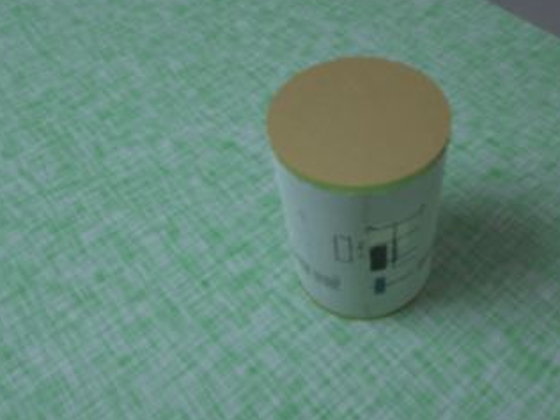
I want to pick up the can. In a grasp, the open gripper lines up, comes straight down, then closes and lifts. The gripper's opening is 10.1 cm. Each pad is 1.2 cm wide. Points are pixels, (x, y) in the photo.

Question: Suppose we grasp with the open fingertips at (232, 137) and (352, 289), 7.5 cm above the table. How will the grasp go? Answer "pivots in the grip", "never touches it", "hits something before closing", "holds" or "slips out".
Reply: slips out
